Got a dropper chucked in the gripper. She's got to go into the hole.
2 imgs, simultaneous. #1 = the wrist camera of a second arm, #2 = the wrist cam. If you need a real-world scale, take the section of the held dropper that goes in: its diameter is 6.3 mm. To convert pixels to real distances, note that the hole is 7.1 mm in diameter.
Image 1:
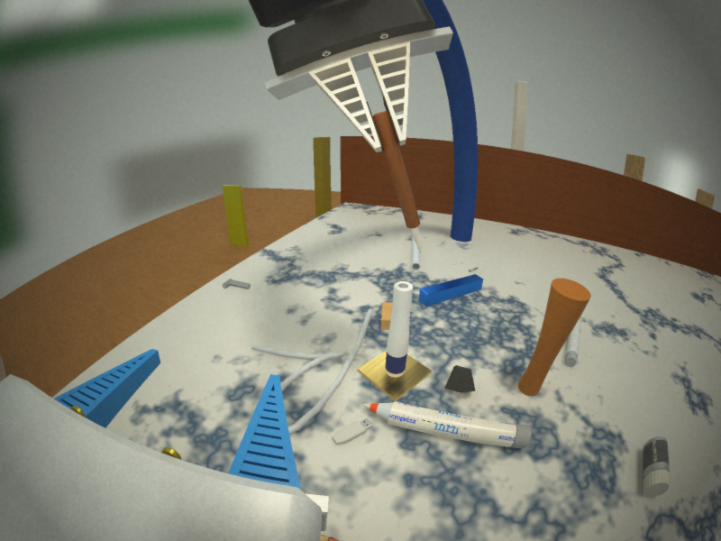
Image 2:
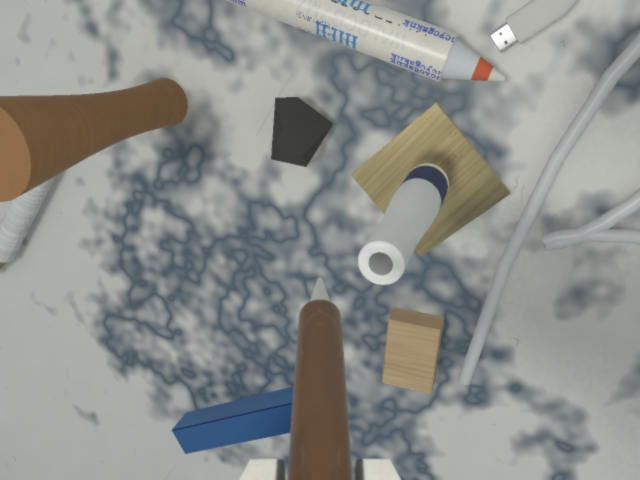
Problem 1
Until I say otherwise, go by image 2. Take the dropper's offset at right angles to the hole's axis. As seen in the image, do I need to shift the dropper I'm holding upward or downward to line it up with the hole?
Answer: downward
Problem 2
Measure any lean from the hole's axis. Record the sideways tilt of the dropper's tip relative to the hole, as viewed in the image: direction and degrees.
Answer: Left, 18°
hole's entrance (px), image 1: (403, 285)
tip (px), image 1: (420, 252)
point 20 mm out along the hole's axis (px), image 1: (405, 259)
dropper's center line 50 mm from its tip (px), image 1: (400, 178)
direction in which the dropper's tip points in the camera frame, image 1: [0.31, 0.84, 0.44]
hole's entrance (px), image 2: (380, 263)
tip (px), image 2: (320, 279)
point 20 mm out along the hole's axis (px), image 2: (362, 294)
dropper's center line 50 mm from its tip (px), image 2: (320, 404)
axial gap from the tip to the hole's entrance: 2.8 cm
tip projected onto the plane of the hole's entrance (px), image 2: (351, 239)
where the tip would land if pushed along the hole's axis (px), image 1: (416, 290)
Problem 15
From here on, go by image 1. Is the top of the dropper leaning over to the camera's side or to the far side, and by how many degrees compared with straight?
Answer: To the camera's side, 5 degrees.
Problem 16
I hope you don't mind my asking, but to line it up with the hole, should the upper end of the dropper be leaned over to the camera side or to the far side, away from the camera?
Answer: Far side
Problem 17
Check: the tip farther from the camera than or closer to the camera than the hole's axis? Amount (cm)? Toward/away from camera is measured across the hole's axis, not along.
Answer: closer, 0.5 cm
